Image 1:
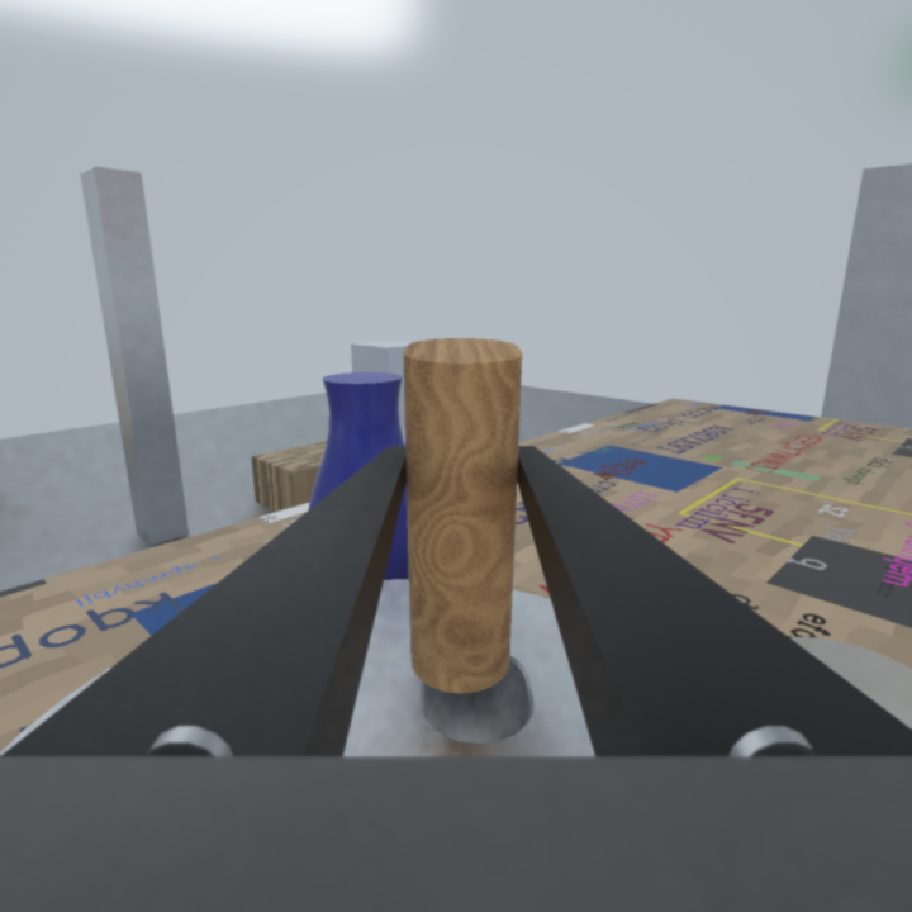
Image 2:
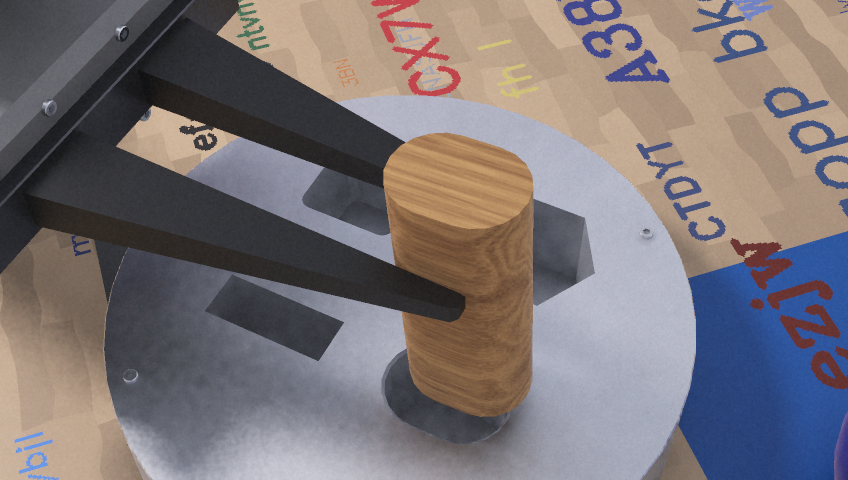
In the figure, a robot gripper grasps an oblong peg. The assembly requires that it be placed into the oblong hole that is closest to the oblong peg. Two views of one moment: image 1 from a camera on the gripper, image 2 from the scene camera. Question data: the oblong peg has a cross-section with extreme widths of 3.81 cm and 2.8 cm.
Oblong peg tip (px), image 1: (460, 646)
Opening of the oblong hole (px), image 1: (475, 689)
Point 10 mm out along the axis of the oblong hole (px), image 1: (476, 658)
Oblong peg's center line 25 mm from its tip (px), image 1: (460, 571)
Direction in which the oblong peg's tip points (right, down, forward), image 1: [0.00, 0.94, 0.33]
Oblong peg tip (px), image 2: (470, 370)
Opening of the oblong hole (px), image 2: (446, 391)
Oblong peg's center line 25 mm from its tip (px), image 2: (467, 322)
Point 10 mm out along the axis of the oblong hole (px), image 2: (447, 374)
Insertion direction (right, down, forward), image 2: [0.02, 0.62, 0.78]
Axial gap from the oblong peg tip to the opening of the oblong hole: 0.0100 m
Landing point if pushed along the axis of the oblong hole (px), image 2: (470, 387)
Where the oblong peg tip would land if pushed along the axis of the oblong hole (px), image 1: (460, 676)

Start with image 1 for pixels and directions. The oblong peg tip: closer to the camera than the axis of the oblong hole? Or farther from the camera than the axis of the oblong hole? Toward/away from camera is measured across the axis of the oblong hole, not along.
Farther

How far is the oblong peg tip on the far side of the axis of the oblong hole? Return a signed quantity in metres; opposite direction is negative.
+0.0057

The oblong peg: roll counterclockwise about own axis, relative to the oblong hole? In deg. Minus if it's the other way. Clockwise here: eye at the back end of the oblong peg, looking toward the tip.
0.0

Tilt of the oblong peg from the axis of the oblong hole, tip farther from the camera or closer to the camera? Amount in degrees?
3.4 degrees farther

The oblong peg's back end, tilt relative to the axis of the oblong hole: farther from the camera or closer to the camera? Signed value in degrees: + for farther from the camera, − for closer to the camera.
-3.4
